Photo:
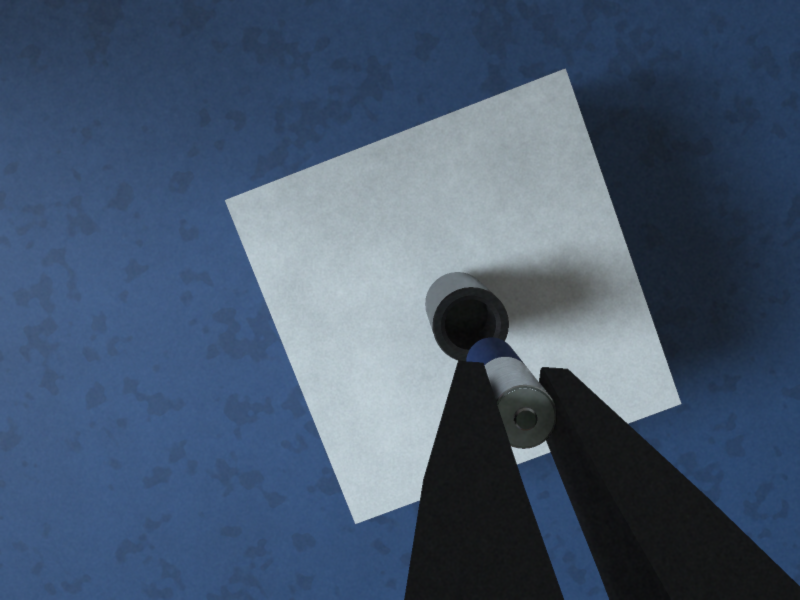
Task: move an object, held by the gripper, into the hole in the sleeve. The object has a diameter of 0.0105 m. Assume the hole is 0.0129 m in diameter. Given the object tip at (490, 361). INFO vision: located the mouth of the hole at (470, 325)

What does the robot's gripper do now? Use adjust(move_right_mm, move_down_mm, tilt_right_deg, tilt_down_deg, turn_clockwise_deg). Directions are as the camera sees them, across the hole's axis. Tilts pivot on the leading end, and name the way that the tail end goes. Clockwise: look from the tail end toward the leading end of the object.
adjust(-1.0, -2.7, 0, 0, 0)
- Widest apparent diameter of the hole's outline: 52 px
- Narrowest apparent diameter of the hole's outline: 50 px
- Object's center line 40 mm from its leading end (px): (520, 410)
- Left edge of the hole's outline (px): (445, 325)
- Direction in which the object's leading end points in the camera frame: [-0.01, -0.13, 0.99]
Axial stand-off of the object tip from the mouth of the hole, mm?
Unclear when looking along the axis: roughly 15 to 37 mm. A side view would settle it.
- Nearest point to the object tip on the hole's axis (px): (486, 349)
